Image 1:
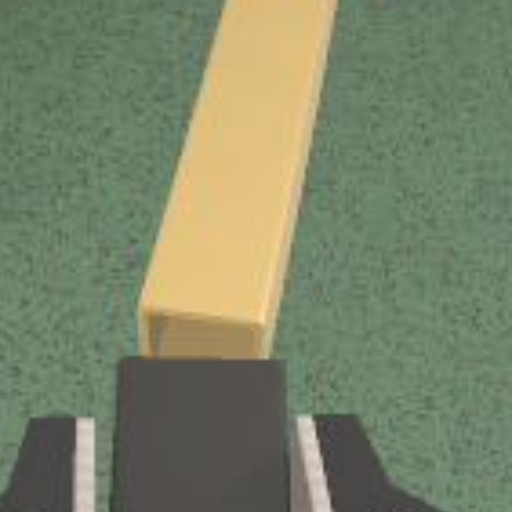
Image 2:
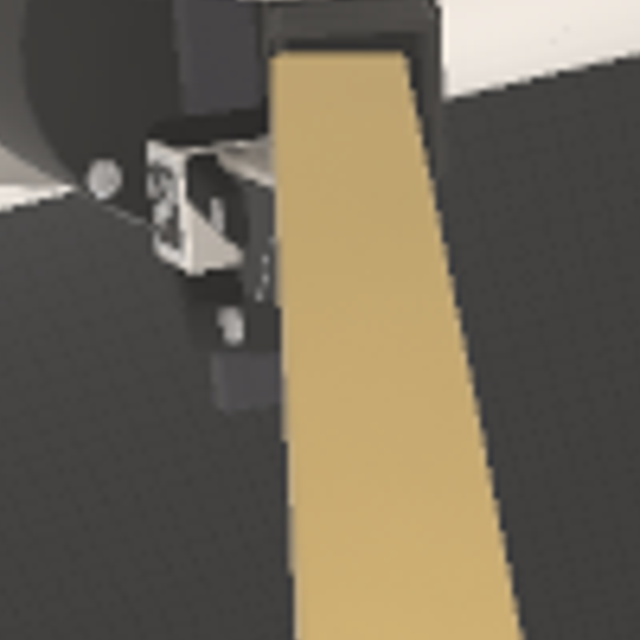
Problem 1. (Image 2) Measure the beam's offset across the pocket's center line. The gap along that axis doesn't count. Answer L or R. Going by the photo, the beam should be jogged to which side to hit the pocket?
R
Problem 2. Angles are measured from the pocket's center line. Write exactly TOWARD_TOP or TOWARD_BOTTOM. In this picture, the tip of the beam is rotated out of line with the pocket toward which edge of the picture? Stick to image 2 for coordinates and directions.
TOWARD_TOP
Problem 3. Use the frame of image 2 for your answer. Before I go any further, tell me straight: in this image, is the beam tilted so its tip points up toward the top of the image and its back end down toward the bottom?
Yes
